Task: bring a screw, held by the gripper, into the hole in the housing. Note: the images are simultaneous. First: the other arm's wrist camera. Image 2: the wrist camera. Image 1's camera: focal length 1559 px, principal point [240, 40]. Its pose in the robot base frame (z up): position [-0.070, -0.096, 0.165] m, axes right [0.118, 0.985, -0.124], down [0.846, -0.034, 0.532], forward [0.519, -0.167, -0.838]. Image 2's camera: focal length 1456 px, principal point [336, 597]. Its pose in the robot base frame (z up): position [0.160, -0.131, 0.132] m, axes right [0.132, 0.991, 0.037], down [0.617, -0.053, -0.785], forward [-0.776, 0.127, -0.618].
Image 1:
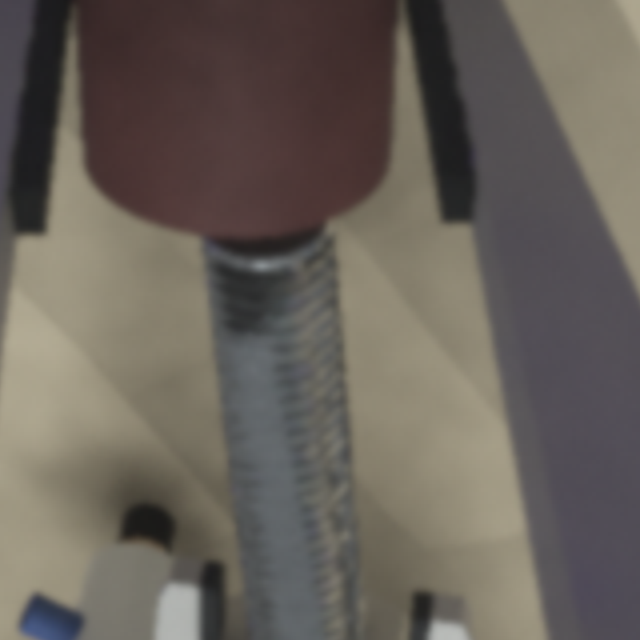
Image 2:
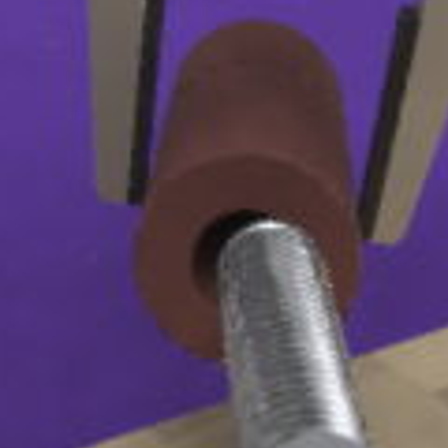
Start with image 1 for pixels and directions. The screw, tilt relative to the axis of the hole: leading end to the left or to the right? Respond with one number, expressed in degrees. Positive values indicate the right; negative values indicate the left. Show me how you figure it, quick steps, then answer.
Leading end at [265, 219]
50 mm back along its center line: [306, 620]
If it were straight, that would be at [263, 633]
The difference has a component of 43.6 px to the right
At about 9.94 px/mm, that's 43.6 / 9.94 = 4.4 mm
Its tail end leans asin(4.4 / 50) = 5° that way, so its leading end points to the left
Final answer: -5
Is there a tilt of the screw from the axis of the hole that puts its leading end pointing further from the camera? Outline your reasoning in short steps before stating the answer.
Leading end at [265, 219]
50 mm back along its center line: [306, 620]
If it were straight, that would be at [263, 633]
The difference has a component of 11.2 px further from the camera
At about 7.95 px/mm, that's 11.2 / 7.95 = 1.4 mm
Its tail end leans asin(1.4 / 50) = 2° that way, so its leading end points nearer to the camera
Final answer: no
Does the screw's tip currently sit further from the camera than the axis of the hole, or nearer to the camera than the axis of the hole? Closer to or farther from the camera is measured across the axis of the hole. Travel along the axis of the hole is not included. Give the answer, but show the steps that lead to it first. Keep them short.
Image 1: leading end at [265, 219], hole at [236, 151]
Image 2: leading end at [270, 270], hole at [247, 265]
Let g be the gap along the axis, d the offset away from image 1's camera, and s the offset to the right in image 1
s ≈ 2.5 mm
In image 1 it looks 5.8 mm out along the axis: 0.85 g - 0.53 d + 0.01 s = 5.8
In image 2 it looks 0.4 mm out along the axis: 0.36 g + 0.93 d + 0.06 s = 0.4
Solving: g = 5.6 mm, d = -1.9 mm
Final answer: nearer
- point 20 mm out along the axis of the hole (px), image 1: [237, 339]
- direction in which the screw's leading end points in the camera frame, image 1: [-0.09, -0.87, -0.49]
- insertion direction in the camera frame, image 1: [0.00, -0.88, -0.47]
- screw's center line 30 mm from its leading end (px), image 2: [294, 400]
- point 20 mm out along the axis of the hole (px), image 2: [243, 336]
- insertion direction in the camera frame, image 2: [-0.03, -0.56, 0.83]
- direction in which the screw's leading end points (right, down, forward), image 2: [-0.11, -0.59, 0.80]
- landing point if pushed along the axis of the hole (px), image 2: [271, 252]
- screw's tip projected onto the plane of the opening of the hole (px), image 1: [266, 163]
